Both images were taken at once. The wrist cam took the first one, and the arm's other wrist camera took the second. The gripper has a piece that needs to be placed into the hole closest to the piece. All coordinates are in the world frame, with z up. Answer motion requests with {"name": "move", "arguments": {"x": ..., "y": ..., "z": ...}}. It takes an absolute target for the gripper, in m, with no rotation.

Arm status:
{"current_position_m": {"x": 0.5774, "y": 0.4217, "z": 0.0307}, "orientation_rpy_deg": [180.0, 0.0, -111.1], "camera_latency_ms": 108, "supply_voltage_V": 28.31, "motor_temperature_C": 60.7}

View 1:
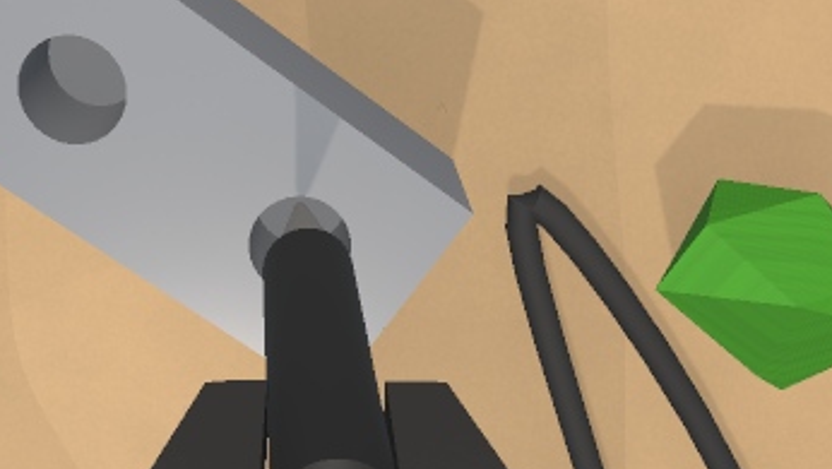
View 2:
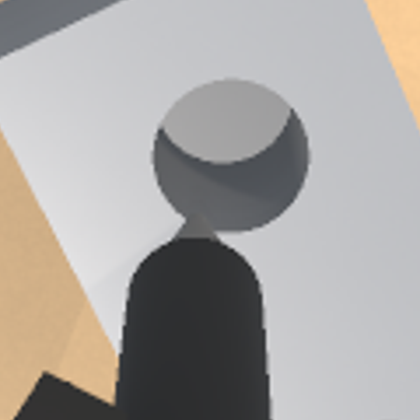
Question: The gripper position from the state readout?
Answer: {"x": 0.5774, "y": 0.4217, "z": 0.0307}
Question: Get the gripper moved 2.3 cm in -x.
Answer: {"name": "move", "arguments": {"x": 0.5544, "y": 0.4217, "z": 0.0307}}
